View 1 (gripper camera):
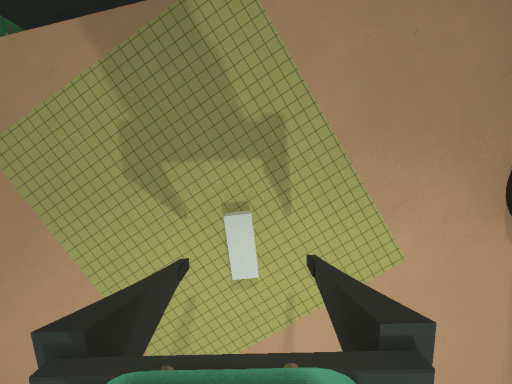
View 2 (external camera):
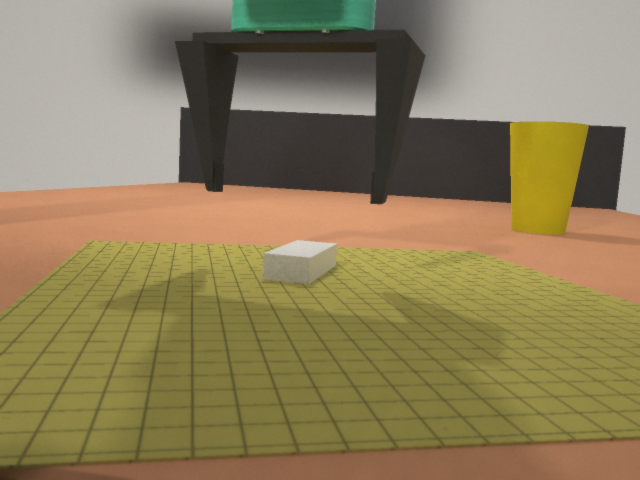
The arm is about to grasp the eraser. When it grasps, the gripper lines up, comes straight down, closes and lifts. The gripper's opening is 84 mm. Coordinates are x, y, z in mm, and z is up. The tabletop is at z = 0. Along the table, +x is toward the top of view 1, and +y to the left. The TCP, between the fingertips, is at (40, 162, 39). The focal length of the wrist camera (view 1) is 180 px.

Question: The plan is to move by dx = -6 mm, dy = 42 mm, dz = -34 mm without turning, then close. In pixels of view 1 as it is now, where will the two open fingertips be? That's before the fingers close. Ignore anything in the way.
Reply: (158, 249) and (250, 246)

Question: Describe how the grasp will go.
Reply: A finger hits the eraser on the way in.

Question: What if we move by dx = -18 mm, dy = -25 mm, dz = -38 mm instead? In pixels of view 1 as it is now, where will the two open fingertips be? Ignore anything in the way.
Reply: (231, 259) and (320, 257)

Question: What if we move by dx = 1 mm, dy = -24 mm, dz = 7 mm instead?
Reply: (221, 266) and (345, 263)

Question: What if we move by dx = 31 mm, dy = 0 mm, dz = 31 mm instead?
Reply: (164, 238) and (324, 233)

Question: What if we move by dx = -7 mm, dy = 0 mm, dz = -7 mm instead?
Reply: (193, 267) and (303, 263)

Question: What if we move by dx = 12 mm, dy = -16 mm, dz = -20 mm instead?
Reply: (217, 237) and (320, 233)

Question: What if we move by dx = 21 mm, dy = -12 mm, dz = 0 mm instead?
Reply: (205, 235) and (325, 231)
